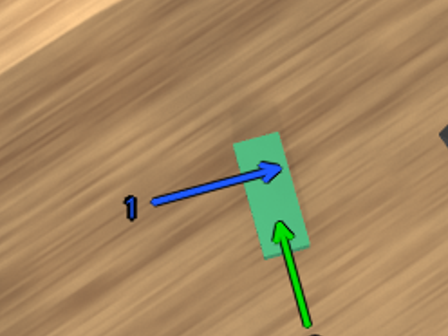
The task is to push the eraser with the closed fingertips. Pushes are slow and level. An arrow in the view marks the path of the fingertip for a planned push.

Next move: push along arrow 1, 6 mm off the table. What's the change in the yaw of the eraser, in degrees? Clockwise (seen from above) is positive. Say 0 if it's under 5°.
55

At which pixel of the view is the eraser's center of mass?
(271, 196)

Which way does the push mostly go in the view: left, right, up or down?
right

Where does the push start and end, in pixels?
From (154, 202) to (277, 168)
